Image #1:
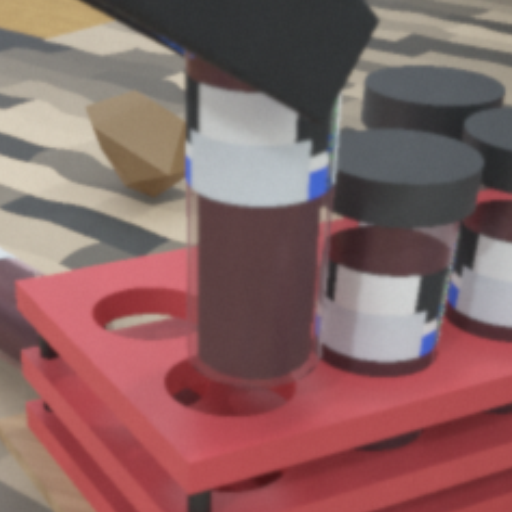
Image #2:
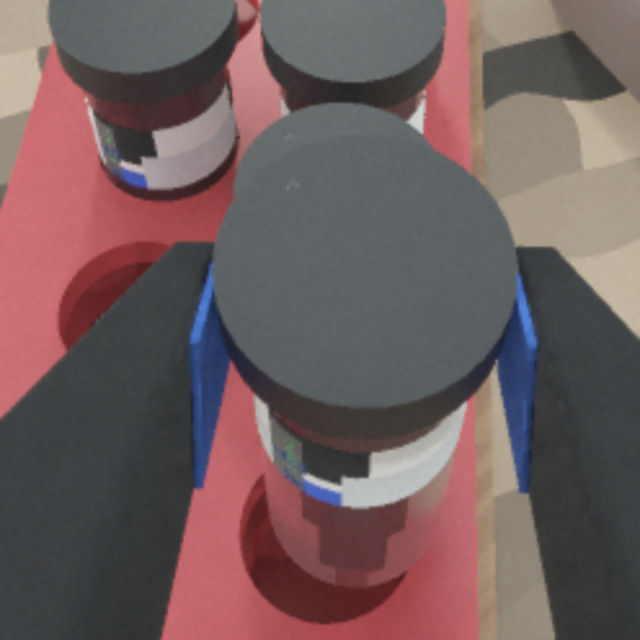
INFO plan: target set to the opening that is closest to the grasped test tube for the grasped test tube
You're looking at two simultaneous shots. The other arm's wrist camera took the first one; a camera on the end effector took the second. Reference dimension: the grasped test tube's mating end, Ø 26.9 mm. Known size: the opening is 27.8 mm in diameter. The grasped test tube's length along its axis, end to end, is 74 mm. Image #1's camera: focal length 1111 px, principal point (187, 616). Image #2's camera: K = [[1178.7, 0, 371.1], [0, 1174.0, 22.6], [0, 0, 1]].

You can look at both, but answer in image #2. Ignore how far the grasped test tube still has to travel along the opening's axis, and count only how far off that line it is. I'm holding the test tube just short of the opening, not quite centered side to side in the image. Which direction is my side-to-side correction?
Leftward.
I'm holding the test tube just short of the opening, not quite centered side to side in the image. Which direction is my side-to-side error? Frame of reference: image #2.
Rightward.
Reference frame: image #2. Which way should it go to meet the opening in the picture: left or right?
Left
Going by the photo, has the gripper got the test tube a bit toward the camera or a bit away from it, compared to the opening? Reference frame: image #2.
A bit away from the camera, 2 mm.
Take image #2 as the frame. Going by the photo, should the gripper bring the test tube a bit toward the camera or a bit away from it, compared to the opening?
A bit toward the camera, 2 mm.
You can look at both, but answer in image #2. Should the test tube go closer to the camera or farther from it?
Closer
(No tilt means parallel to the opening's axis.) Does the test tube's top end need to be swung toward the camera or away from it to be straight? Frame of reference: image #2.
The top end needs to be swung away from the camera.
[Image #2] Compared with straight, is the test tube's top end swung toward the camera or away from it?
The top end is swung toward the camera.
